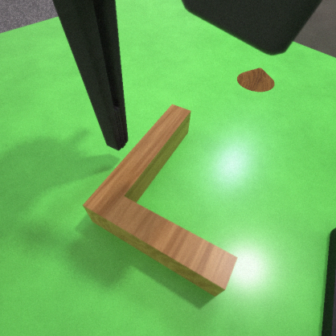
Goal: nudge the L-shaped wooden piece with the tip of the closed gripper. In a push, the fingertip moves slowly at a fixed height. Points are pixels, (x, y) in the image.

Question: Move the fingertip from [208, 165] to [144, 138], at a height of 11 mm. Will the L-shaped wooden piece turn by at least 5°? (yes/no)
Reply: yes
